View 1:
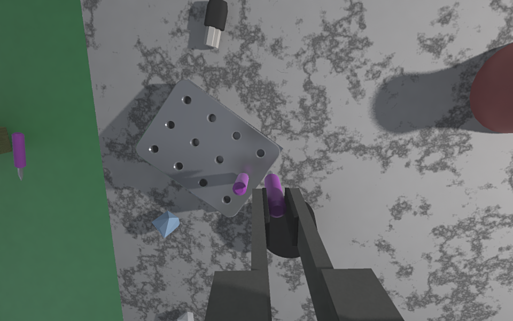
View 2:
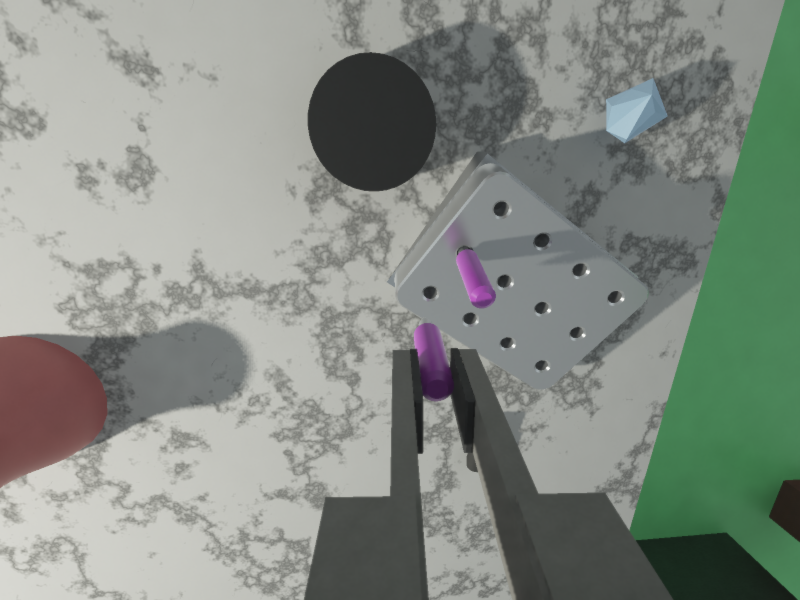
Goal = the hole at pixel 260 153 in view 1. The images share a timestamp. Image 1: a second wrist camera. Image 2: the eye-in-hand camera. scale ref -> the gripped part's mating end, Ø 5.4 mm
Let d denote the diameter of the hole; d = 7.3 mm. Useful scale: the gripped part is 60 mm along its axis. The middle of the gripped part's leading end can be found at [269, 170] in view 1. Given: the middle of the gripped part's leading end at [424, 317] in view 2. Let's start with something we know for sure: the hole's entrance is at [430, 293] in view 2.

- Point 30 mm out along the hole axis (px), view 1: [260, 156]
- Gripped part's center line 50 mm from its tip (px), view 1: [275, 201]
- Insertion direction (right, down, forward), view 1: [0.01, -0.12, 0.99]
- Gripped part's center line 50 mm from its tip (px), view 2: [434, 372]
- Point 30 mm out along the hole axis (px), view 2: [436, 324]
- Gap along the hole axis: 40.3 mm
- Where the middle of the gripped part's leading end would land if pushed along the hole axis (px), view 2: [417, 277]
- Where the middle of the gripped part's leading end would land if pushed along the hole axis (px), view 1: [268, 163]
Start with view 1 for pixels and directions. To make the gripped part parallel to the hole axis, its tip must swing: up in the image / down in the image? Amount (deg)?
Down, 11°
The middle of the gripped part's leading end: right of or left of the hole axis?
Right
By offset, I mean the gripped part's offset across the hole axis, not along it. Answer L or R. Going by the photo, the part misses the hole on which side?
R
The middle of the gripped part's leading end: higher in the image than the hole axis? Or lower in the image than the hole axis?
Lower
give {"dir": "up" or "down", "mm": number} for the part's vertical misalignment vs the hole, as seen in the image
{"dir": "down", "mm": 9.5}
